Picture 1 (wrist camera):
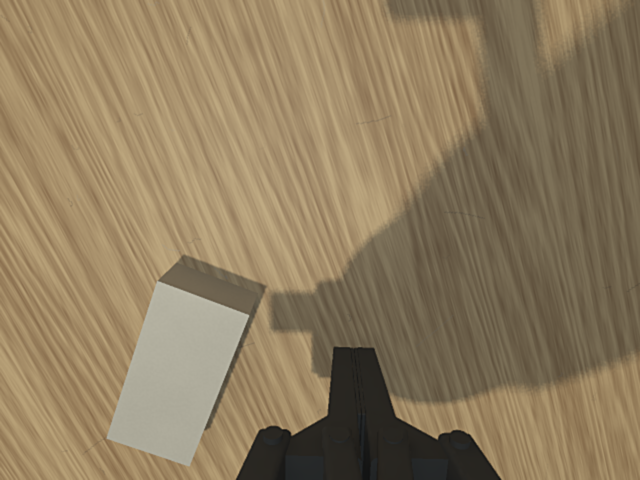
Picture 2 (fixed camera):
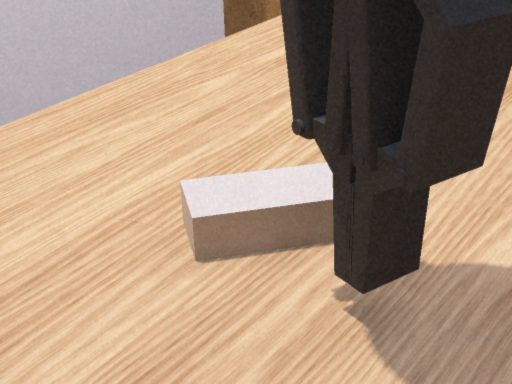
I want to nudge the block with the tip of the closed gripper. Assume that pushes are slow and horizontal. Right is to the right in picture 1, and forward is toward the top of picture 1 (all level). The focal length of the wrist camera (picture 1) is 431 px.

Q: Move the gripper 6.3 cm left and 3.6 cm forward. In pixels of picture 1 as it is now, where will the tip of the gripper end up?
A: (152, 275)

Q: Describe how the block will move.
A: It slides, and turns counterclockwise by about 55° (seen from above).

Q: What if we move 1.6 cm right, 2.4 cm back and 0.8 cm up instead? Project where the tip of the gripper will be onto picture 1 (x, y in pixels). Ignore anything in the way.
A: (401, 455)
